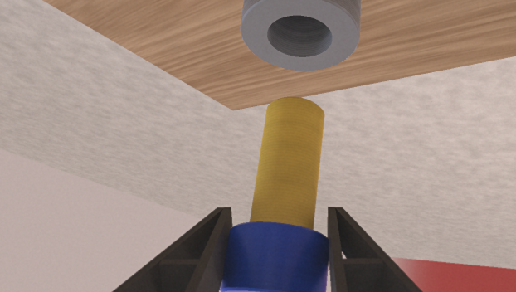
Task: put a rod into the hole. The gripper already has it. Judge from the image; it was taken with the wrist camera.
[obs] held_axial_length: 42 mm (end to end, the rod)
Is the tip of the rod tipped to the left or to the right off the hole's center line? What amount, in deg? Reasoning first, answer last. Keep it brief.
Tip at [296, 109]
30 mm back along its center line: [279, 239]
If it were straight, that would be at [285, 240]
The difference has a component of 5.4 px to the left
At about 4.96 px/mm, that's 5.4 / 4.96 = 1.1 mm
Its rear end leans asin(1.1 / 30) = 2° that way, so its tip points to the right
Answer: 2° right

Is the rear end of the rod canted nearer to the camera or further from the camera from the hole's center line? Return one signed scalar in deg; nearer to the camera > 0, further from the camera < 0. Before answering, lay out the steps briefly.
If it were straight, the rod would be seen about 61° from end-on
It's seen about 61° from end-on
Its rear end leans 61 - 61 = 0°
Answer: 0

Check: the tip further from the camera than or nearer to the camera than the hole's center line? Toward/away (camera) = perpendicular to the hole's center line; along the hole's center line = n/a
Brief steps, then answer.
Tip at [296, 109], hole at [299, 37]
Gap along the axis ≈ 16.8 mm
Pushed straight in, it lands at [301, 48]
Its miss has a component of 10.3 px further from the camera
Scale that way ≈ 2.65 px/mm
Offset = 10.3 / 2.65 = 3.9 mm
Answer: further
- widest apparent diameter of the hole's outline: 65 px
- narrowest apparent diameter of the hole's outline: 41 px
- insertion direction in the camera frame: [0.07, -0.92, 0.38]
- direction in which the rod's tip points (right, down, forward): [0.11, -0.92, 0.37]
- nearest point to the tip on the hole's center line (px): [294, 100]
